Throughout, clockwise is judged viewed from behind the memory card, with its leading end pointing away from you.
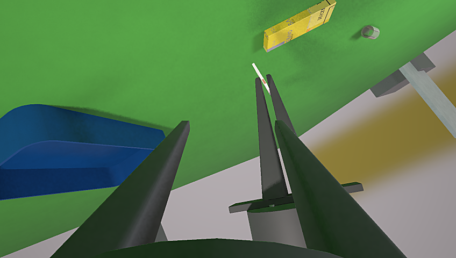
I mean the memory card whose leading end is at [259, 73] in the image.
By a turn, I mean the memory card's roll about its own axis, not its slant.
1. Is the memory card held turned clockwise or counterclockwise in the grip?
clockwise
